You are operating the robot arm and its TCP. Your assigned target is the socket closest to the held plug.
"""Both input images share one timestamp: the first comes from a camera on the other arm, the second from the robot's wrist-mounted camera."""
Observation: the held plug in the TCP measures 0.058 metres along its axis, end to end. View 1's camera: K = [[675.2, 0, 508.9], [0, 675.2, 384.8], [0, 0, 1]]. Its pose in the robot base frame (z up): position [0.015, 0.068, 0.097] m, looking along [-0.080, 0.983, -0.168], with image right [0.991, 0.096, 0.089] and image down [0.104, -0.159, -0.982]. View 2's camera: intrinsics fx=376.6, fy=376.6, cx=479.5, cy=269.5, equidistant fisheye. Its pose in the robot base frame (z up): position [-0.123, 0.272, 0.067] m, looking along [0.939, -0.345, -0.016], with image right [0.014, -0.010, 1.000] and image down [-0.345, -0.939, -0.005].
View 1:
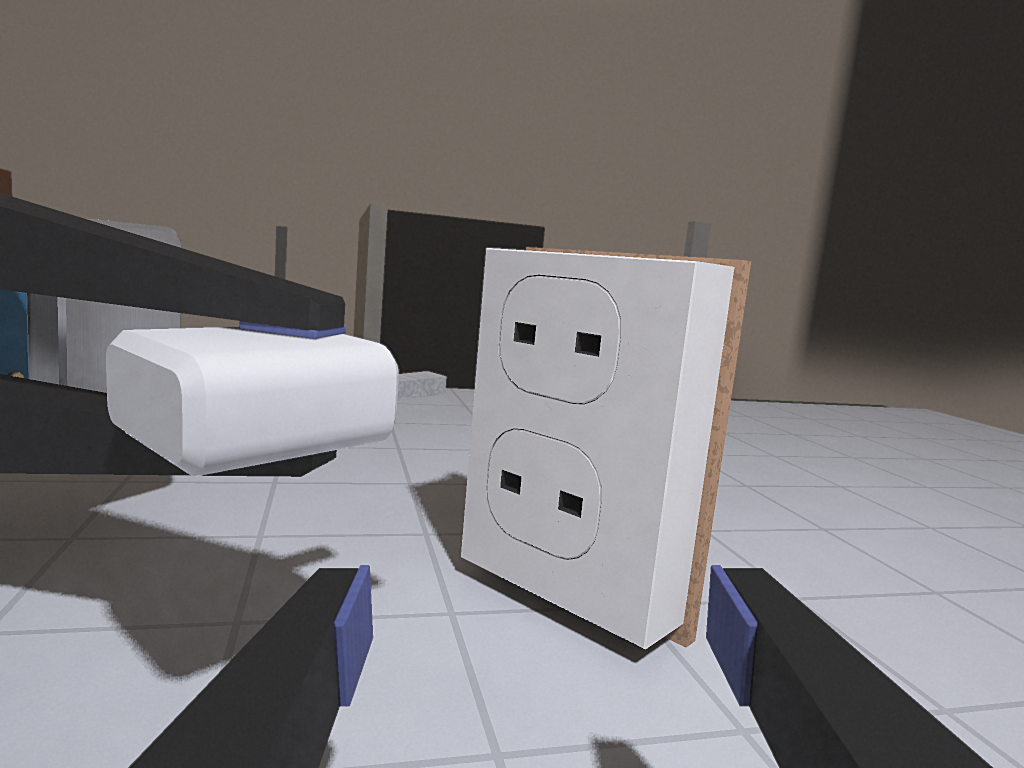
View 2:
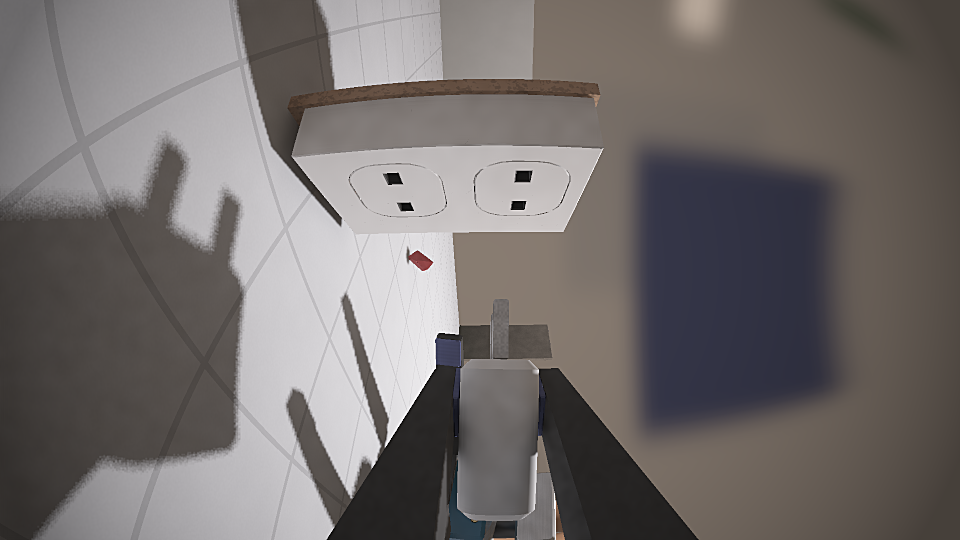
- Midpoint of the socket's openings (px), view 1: (555, 338)
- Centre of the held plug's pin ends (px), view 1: (406, 373)
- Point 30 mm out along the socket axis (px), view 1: (477, 340)
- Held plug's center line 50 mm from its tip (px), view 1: (190, 394)
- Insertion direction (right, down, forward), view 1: [0.67, -0.07, 0.74]
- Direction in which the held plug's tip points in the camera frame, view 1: [0.67, -0.09, 0.74]
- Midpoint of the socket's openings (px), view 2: (520, 192)
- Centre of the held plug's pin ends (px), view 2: (498, 308)
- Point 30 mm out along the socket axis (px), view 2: (523, 272)
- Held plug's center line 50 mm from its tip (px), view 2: (494, 474)
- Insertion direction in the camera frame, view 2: [0.00, -0.96, 0.28]
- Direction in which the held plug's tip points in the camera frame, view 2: [0.03, -0.96, 0.28]
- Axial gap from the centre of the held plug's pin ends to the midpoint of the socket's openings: 43.9 mm
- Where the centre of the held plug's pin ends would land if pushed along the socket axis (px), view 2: (496, 179)
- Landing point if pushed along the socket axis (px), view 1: (527, 365)

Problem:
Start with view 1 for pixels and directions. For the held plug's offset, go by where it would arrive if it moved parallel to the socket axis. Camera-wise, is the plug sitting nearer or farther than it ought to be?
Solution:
farther

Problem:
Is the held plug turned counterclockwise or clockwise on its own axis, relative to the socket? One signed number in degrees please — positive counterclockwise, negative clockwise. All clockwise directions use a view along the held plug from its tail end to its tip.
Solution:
-1

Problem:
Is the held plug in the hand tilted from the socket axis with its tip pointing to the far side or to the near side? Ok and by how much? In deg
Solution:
0°

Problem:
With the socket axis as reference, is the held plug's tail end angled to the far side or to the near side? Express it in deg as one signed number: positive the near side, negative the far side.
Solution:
0

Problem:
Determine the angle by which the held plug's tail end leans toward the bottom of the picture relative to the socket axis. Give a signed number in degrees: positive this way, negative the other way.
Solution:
1
